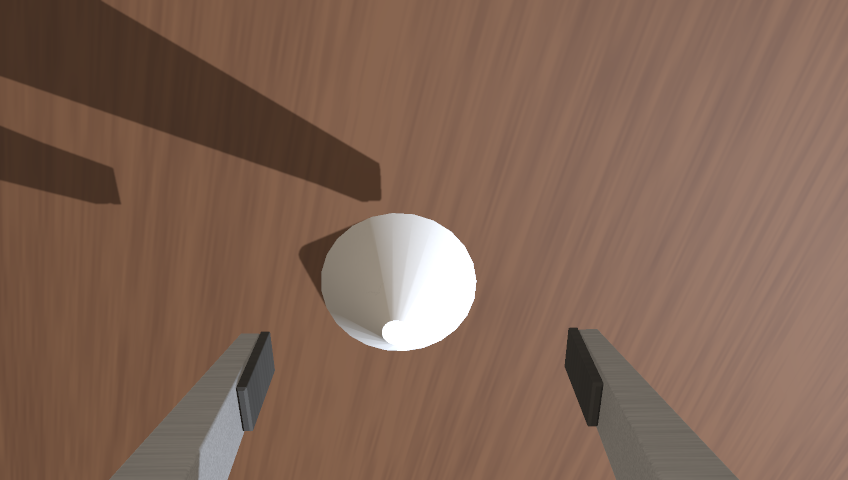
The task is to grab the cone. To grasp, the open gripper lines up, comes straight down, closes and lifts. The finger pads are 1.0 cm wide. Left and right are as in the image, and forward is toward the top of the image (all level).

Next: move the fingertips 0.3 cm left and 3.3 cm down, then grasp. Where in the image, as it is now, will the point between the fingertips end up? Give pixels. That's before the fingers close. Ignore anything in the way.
(407, 276)

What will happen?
It slips out of the fingers as they lift.
